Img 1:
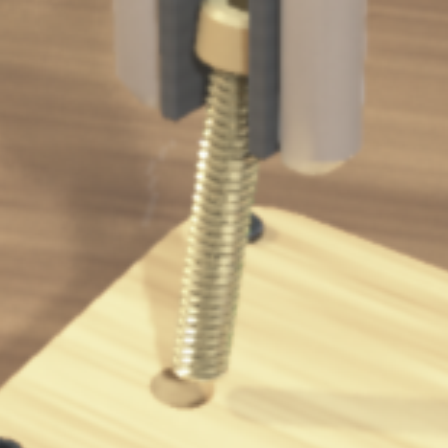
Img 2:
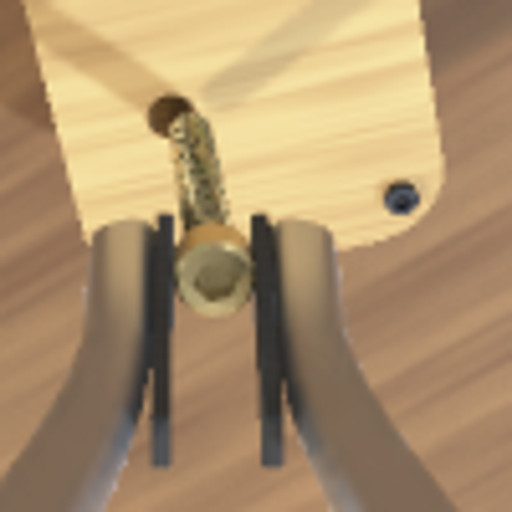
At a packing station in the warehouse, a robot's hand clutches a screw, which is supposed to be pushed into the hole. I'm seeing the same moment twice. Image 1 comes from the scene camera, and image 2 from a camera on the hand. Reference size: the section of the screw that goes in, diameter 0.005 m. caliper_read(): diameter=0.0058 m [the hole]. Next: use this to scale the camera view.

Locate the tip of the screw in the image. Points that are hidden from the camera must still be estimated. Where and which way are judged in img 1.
(199, 368)

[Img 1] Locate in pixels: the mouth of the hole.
(182, 387)

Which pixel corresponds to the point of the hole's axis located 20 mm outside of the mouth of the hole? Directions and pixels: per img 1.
(193, 204)

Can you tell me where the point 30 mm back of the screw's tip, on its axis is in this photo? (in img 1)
(243, 57)

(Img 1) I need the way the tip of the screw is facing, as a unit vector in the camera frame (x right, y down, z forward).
[-0.04, 0.84, 0.54]

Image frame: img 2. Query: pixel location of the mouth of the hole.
(171, 116)

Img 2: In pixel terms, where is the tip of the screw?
(190, 131)

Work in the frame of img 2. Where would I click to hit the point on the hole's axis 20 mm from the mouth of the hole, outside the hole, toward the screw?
(188, 216)

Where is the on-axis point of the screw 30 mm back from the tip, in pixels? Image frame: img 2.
(211, 257)

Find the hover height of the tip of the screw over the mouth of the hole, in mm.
3.3 mm

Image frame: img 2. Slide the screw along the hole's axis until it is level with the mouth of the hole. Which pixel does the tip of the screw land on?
(187, 116)

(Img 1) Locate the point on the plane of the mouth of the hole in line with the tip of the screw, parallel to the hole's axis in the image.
(197, 397)

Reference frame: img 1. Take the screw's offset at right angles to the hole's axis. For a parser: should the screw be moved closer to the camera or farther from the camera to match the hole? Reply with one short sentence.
It should be moved farther from the camera.

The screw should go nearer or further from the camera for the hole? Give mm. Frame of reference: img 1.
Further, 1.2 mm.

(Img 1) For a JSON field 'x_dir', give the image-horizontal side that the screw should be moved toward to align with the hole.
left

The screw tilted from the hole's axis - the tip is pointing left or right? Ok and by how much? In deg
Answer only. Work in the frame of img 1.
Left, 4°

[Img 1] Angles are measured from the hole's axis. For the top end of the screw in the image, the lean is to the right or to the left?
right

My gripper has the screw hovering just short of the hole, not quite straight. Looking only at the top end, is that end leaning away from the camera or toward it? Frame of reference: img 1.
Away from the camera.
